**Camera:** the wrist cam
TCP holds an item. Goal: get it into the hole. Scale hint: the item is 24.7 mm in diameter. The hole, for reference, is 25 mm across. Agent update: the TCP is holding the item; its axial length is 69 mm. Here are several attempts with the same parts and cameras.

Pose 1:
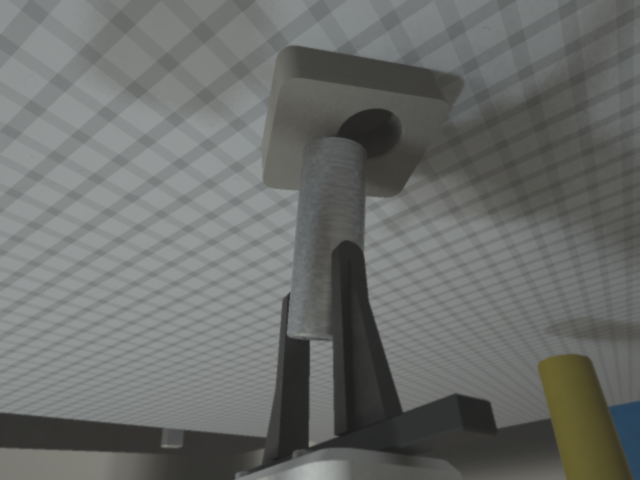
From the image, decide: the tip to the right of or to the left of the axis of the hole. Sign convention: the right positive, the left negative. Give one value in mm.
-14.6

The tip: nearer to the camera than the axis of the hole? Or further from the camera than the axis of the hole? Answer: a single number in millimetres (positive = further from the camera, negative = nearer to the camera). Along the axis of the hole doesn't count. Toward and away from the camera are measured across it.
0.2

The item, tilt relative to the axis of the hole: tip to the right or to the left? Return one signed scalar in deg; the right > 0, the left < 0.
13
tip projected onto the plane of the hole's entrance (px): (333, 146)
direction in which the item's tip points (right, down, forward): [0.06, -0.95, 0.29]
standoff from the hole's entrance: 4.3 mm

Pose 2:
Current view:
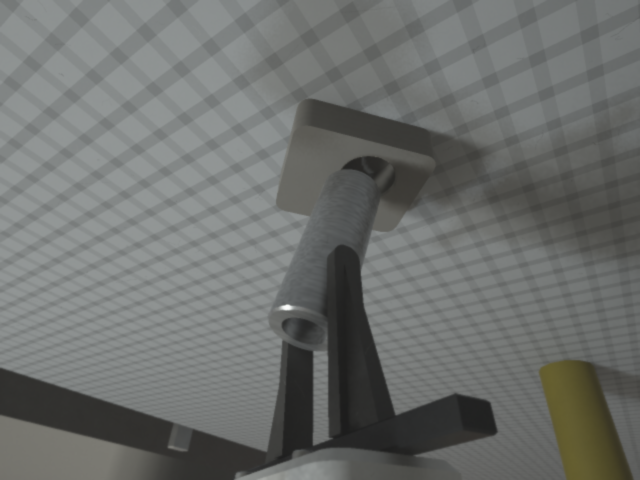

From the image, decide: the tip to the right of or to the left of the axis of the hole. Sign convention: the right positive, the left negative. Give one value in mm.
-7.0

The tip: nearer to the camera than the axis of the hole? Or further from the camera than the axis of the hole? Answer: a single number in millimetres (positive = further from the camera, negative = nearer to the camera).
-4.8

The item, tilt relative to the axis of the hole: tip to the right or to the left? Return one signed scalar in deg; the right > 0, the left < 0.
12
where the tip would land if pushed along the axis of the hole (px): (351, 171)
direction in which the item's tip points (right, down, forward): [0.27, -0.71, 0.66]
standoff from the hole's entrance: 13.7 mm

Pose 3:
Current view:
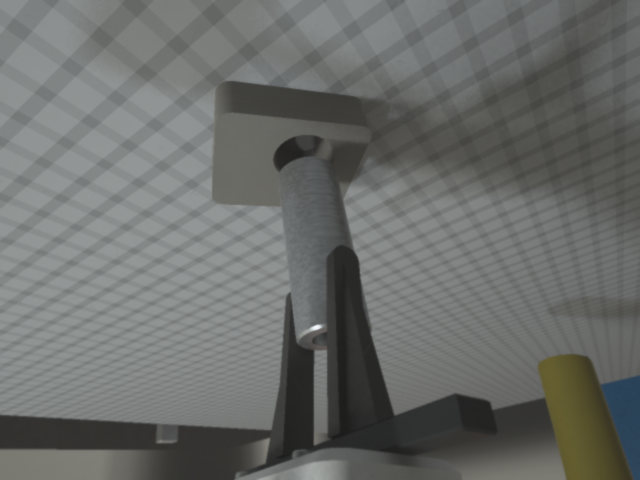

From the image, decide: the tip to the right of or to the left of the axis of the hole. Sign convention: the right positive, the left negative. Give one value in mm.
0.0

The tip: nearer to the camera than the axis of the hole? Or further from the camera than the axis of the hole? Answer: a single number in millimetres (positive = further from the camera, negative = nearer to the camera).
0.0

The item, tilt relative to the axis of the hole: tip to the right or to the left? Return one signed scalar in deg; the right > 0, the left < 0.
0
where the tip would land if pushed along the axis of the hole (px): (304, 158)
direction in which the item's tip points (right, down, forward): [-0.14, -0.83, 0.54]
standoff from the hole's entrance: 11.3 mm

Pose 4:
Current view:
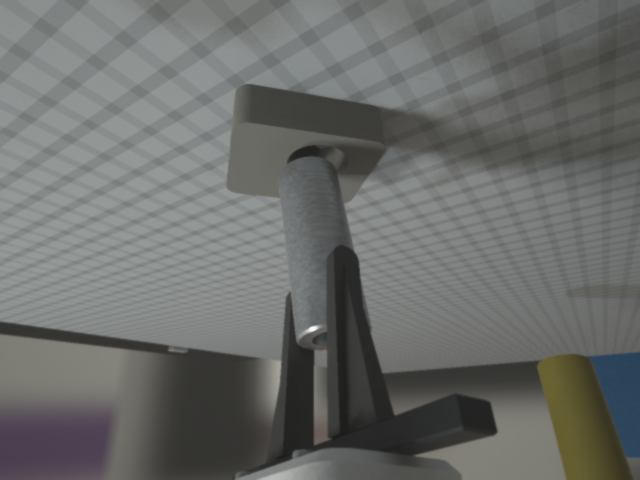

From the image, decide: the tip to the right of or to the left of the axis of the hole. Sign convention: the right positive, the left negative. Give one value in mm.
-4.3

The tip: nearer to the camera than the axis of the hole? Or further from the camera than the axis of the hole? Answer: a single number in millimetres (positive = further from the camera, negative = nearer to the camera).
-5.7

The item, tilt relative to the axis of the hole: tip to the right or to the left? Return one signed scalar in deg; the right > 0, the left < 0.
-7
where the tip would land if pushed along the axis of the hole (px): (307, 156)
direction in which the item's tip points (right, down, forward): [-0.14, -0.83, 0.54]
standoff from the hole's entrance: 11.0 mm

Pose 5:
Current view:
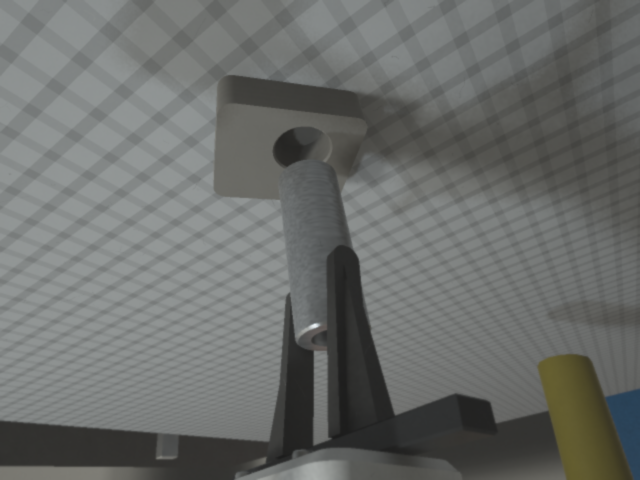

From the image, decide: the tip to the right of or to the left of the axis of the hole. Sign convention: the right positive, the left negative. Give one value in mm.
-0.1

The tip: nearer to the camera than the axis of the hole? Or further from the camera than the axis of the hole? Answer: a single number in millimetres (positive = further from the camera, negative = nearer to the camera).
-0.1

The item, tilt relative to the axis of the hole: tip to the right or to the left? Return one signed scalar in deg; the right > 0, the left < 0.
0
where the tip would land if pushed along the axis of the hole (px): (302, 150)
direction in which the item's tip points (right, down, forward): [-0.14, -0.81, 0.57]
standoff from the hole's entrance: 19.0 mm

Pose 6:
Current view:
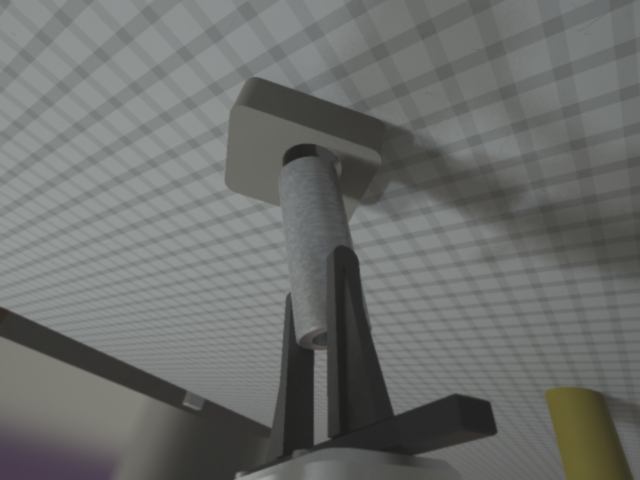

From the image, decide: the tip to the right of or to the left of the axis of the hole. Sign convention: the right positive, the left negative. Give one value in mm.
-0.7

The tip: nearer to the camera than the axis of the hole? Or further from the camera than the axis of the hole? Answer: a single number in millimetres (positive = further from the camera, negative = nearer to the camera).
-1.8

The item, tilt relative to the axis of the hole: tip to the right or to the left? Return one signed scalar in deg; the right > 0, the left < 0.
-20
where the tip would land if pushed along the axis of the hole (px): (311, 164)
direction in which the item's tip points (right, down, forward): [-0.14, -0.83, 0.54]
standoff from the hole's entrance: 8.3 mm

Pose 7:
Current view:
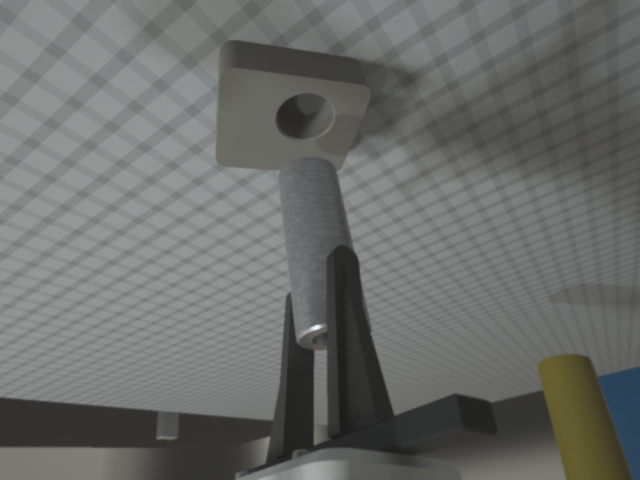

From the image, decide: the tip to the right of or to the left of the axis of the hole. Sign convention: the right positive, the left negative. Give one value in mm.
-3.6

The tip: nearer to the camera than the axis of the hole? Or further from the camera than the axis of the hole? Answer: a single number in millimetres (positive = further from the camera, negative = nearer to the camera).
5.5

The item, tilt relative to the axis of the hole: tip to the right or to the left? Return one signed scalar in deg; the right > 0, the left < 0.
0
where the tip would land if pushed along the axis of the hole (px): (299, 129)
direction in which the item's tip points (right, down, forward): [-0.14, -0.83, 0.54]
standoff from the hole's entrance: 29.4 mm

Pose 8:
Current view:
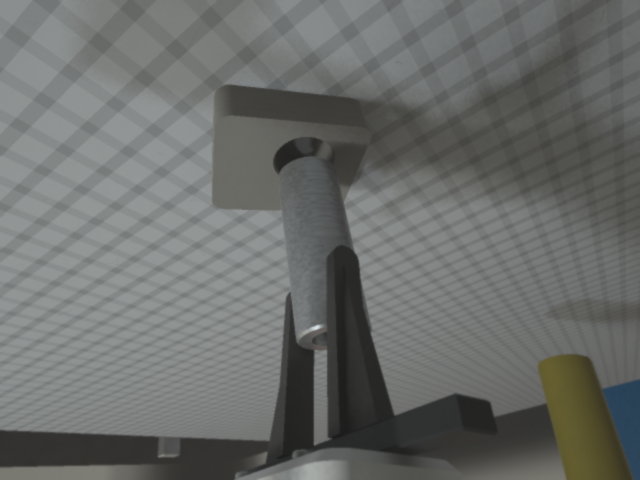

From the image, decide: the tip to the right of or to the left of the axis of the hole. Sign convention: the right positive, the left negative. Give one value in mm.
0.0

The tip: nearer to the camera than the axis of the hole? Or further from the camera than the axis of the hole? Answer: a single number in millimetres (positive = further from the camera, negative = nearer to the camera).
0.0

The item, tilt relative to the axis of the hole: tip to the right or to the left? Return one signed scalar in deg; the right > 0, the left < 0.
1
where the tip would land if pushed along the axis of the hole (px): (304, 160)
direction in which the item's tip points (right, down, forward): [-0.14, -0.83, 0.54]
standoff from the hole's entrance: 10.1 mm
